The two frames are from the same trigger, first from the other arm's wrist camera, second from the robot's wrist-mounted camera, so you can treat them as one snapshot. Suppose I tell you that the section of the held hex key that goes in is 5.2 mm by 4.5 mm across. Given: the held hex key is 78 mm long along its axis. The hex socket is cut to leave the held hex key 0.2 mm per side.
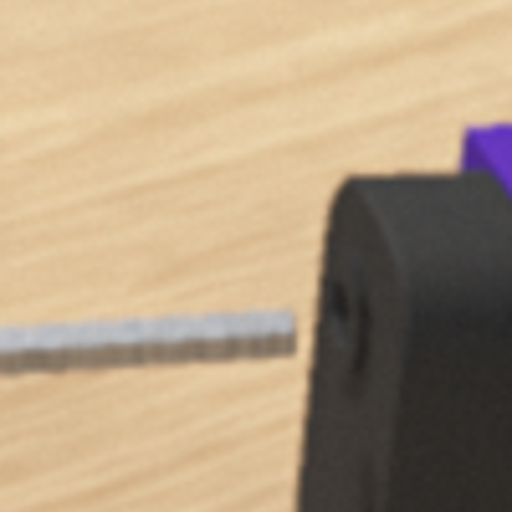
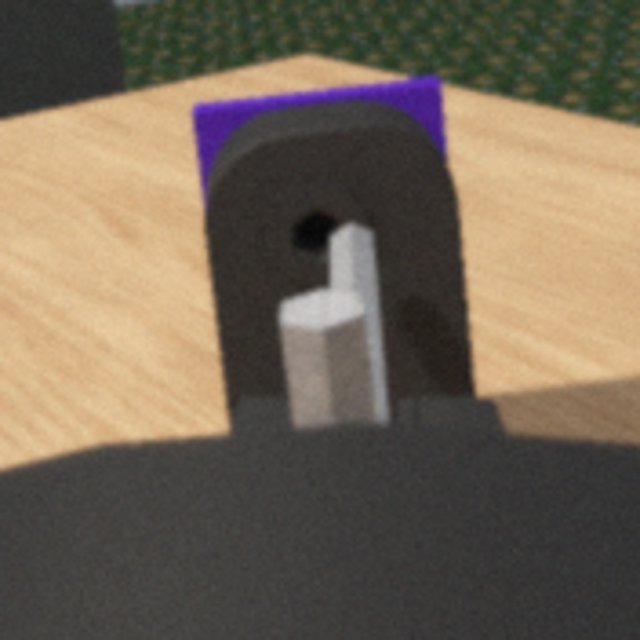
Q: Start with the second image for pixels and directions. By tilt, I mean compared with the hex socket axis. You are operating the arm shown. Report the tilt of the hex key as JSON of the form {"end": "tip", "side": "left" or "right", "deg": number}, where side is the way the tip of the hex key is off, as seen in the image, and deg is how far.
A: {"end": "tip", "side": "right", "deg": 4}
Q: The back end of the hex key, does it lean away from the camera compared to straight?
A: Yes
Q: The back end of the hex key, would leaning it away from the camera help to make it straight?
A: No
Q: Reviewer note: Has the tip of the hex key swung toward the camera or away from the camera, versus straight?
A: The tip has swung 3° toward the camera.
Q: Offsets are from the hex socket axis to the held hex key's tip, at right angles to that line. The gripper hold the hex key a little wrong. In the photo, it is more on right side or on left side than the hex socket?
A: Right side
